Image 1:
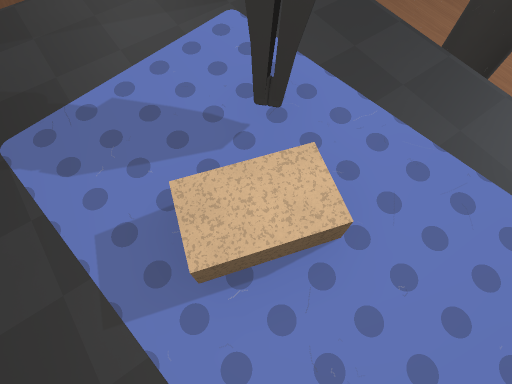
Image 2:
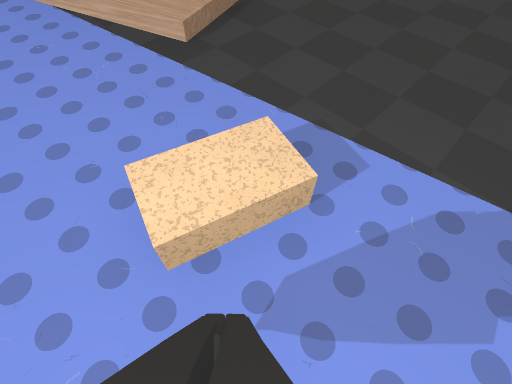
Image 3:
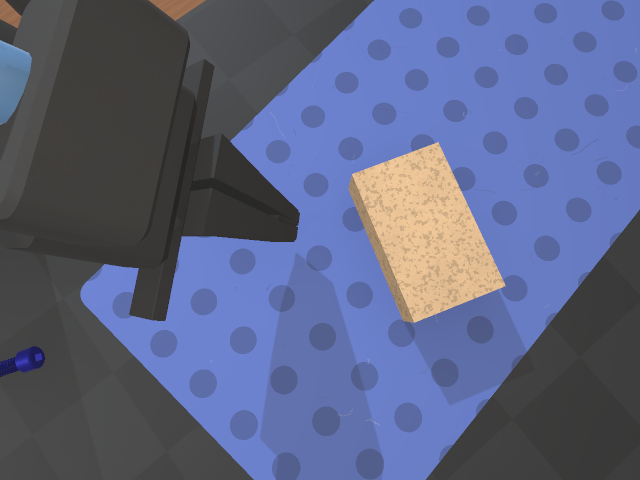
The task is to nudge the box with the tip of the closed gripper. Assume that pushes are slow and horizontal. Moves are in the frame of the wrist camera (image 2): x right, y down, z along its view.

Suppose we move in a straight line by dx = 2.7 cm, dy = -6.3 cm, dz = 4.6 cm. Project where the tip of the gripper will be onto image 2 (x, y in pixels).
(283, 176)

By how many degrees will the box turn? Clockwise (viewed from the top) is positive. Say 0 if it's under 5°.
-24
